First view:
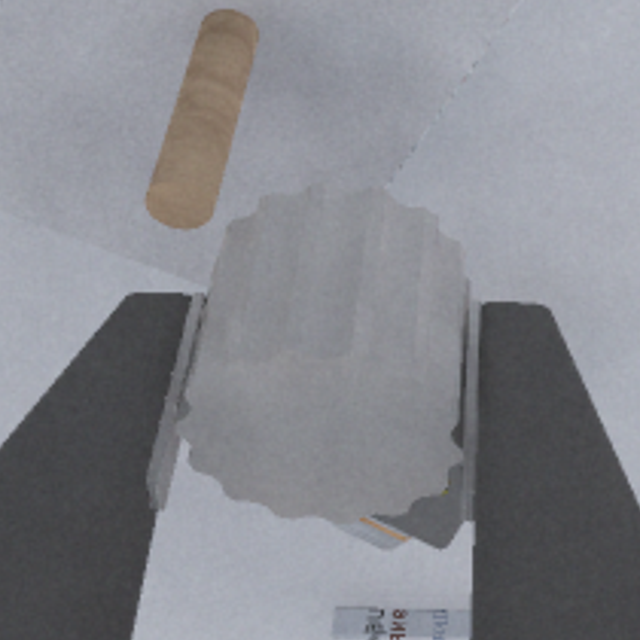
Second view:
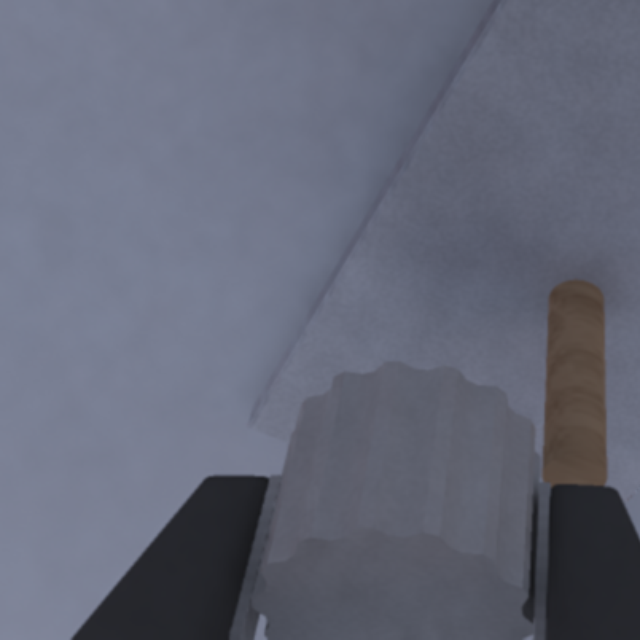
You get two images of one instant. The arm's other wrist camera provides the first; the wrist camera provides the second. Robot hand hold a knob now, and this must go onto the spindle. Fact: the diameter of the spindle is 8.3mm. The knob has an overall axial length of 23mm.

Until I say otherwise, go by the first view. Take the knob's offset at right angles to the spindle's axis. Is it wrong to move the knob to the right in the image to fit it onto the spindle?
Yes

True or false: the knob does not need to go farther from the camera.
True

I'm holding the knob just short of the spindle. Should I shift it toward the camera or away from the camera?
I should shift it toward the camera.

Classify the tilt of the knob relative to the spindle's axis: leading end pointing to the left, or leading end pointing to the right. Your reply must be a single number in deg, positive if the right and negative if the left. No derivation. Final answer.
0

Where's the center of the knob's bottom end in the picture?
(343, 273)

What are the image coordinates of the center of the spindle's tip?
(179, 205)

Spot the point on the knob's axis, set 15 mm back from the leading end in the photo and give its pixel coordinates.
(328, 378)

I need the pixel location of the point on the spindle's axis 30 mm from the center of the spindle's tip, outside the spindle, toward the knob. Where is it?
(115, 426)

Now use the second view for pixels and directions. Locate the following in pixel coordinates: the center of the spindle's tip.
(574, 476)

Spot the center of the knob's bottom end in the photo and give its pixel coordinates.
(416, 449)

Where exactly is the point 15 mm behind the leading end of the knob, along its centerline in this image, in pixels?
(401, 553)

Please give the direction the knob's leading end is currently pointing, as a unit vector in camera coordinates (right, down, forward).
[0.05, -0.60, 0.80]

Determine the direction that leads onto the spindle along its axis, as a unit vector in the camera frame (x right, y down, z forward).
[0.05, -0.59, 0.80]

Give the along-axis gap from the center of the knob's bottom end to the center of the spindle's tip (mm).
2.9

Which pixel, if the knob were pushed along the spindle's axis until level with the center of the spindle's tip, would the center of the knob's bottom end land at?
(418, 430)

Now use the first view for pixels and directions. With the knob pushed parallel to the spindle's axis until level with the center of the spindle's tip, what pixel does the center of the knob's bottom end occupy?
(346, 254)

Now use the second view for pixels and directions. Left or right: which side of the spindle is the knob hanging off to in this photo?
left

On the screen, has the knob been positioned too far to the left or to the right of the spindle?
It has been positioned too far to the left.
